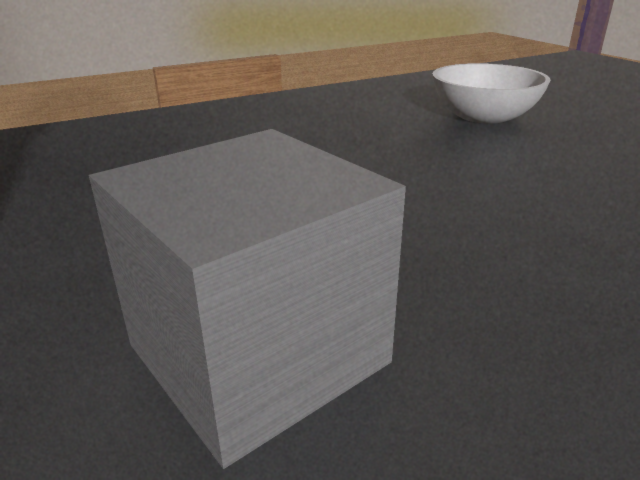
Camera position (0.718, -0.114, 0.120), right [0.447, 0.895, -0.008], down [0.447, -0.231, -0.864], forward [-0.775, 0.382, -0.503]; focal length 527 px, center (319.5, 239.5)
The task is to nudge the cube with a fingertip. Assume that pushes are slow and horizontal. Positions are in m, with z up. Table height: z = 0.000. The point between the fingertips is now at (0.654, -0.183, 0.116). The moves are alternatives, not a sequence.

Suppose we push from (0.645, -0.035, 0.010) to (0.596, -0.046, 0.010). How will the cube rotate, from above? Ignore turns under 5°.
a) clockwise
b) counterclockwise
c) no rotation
b

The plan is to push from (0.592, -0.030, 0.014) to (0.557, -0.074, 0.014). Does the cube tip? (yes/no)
no
